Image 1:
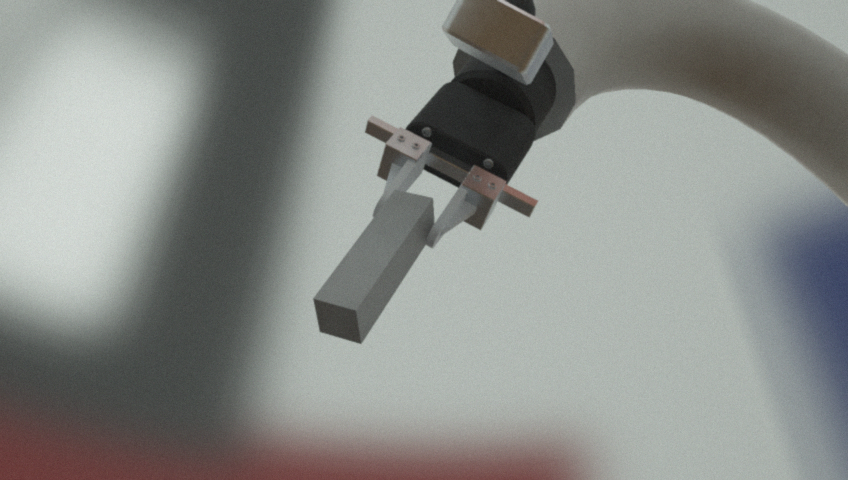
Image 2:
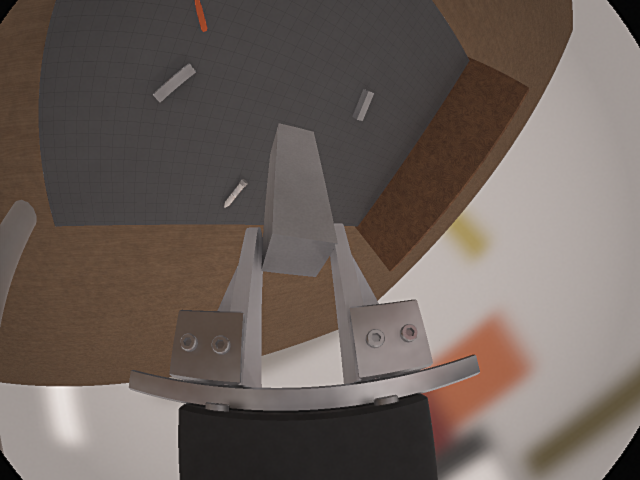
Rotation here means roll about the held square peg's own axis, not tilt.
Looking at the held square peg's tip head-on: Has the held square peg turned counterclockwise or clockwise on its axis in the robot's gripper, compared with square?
Counterclockwise

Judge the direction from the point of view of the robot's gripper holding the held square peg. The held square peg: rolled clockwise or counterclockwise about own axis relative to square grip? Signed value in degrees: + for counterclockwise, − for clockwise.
-19
